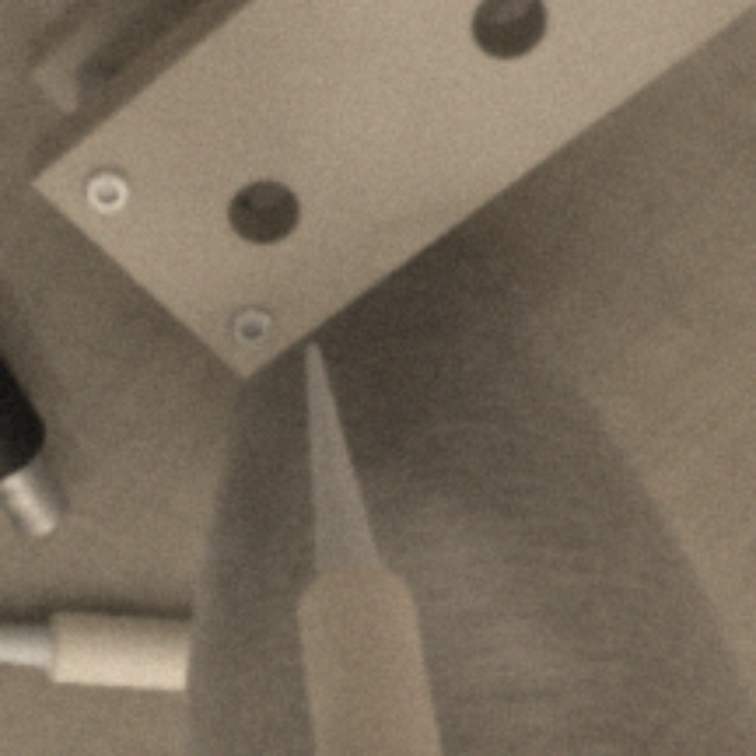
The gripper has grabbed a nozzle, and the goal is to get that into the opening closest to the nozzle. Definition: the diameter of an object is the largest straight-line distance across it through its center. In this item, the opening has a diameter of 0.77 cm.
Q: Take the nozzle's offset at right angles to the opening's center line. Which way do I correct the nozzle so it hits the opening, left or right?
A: left
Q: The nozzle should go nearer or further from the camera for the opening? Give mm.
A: Nearer, 4.9 mm.
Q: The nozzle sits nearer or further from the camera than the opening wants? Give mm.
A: Further, 4.9 mm.
